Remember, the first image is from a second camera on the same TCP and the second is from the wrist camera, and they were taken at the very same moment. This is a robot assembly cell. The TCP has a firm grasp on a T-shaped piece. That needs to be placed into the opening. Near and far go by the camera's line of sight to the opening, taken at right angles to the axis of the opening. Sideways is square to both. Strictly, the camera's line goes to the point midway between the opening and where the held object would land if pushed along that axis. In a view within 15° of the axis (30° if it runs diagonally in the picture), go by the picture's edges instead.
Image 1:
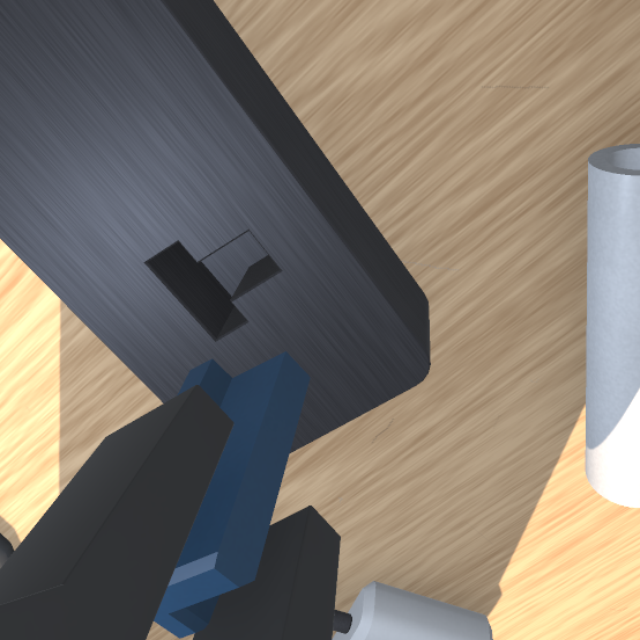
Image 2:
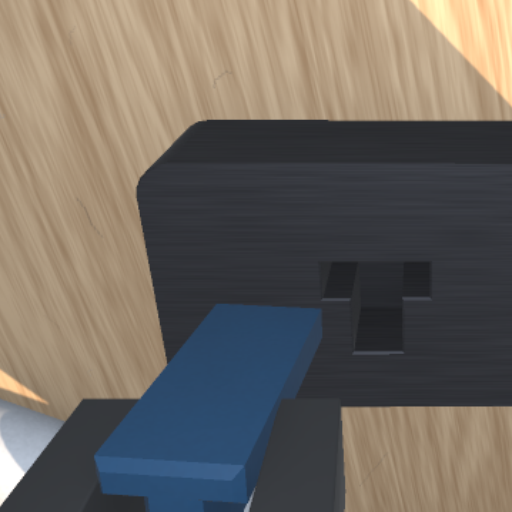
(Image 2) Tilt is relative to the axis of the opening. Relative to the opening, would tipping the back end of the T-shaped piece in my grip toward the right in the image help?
Yes
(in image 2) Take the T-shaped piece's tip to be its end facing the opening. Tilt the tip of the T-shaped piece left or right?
Left
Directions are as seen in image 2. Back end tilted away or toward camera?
toward
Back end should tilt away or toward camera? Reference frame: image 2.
away
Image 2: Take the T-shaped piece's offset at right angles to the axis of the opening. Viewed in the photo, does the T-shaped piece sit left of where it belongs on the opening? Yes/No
Yes
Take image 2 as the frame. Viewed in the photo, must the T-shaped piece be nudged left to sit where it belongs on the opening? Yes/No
No
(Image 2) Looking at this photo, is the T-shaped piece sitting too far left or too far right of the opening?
It's sitting too far left.
